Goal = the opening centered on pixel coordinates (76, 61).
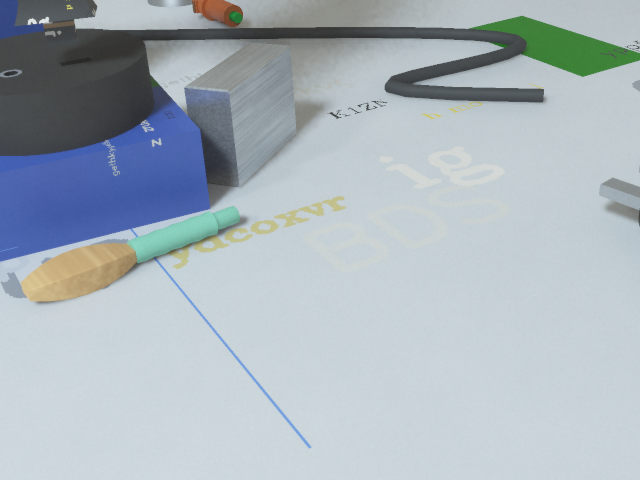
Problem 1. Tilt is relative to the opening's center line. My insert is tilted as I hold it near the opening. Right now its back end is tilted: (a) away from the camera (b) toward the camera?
a

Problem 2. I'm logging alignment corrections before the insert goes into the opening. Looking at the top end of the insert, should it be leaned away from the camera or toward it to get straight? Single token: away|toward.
toward

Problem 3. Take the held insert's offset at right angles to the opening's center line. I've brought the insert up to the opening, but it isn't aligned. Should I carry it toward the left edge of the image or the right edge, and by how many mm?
The right edge, 2.8 mm

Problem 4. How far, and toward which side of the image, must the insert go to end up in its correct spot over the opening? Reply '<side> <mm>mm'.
right 2.8mm

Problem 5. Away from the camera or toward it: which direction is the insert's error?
Toward the camera.

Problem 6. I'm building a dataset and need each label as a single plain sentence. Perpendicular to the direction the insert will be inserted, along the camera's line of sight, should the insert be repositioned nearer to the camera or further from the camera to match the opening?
It should be repositioned further from the camera.
